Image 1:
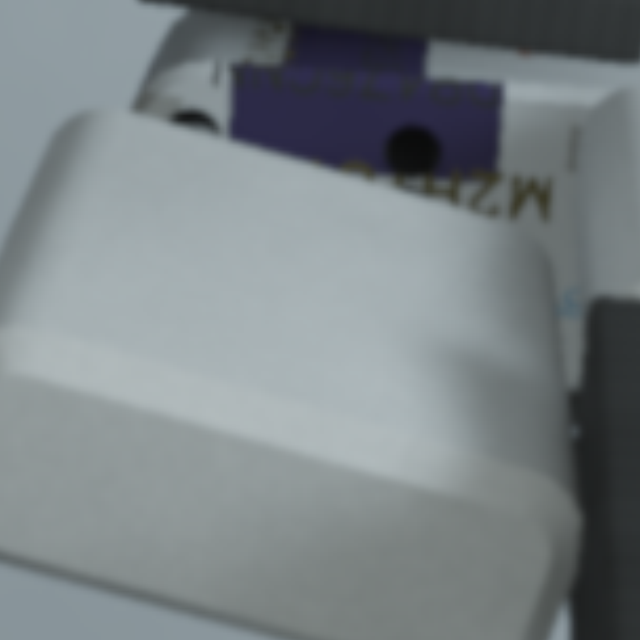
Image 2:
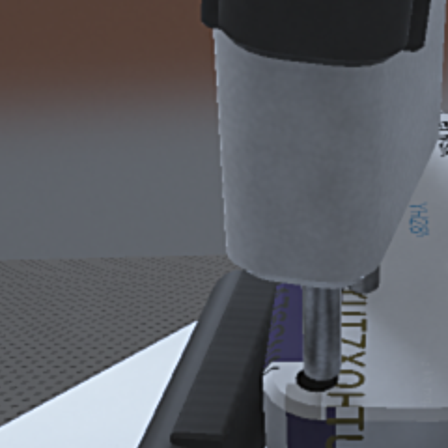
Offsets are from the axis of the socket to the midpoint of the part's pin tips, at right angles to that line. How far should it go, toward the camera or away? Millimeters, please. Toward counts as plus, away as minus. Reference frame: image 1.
+3 mm
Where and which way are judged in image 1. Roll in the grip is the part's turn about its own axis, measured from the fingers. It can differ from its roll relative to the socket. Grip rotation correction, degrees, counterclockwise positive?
+13°
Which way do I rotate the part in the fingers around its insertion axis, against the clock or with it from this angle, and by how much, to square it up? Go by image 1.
Against the clock, 13°
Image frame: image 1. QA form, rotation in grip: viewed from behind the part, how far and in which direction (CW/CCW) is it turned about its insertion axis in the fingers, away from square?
13° CW
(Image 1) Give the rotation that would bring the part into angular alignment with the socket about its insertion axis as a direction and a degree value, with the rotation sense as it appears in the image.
anticlockwise 13 deg
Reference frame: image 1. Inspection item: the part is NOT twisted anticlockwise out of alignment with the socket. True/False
True
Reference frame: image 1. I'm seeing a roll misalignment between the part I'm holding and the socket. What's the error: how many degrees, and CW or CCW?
13° CW
